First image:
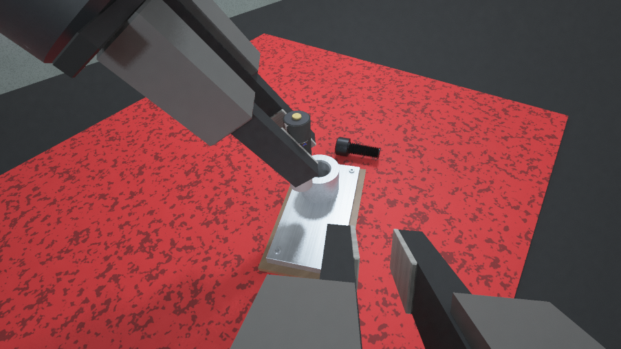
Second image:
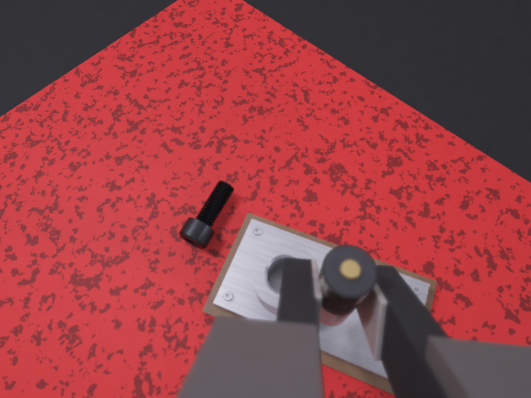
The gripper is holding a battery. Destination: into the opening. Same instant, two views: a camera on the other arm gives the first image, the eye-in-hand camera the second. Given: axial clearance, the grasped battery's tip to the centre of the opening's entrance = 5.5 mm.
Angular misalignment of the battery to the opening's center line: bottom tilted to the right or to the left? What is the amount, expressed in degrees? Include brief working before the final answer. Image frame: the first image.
Bottom at [301, 184]
50 mm back along its center line: [296, 117]
If it were straight, that would be at [294, 118]
The difference has a component of 2.3 px to the right
At about 1.94 px/mm, that's 2.3 / 1.94 = 1.2 mm
Its tail end leans asin(1.2 / 50) = 1° that way, so its bottom points to the left
=> Left, 1°
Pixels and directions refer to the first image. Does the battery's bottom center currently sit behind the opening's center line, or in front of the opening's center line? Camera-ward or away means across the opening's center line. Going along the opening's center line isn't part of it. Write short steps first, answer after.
The first image: bottom at [301, 184], opening at [318, 168]
The second image: bottom at [330, 306], opening at [285, 274]
Let g be the gap along the axis, d the offset away from the first image's camera, and s the offset to the right in the first image
s ≈ -12.2 mm
In the first image it looks -9.2 mm out along the axis: 0.71 g + 0.71 d + 0.03 s = -9.2
In the second image it looks 17.3 mm across the axis (right is positive): -1.0 d + 0.07 s = 17.3
Solving: g = 5.7 mm, d = -18.2 mm
=> In front
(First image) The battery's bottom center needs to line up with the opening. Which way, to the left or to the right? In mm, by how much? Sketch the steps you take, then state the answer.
Bottom at [301, 184], opening at [318, 168]
Gap along the axis ≈ 5.5 mm
Pushed straight in, it lands at [301, 189]
Its miss has a component of 18.4 px to the left
Scale that way ≈ 1.52 px/mm
Offset = 18.4 / 1.52 = 12.1 mm
=> Right, 12.1 mm
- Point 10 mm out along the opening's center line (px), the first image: [318, 157]
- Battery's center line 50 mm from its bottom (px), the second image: [349, 270]
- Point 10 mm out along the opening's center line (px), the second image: [285, 268]
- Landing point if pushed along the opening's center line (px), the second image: [328, 308]
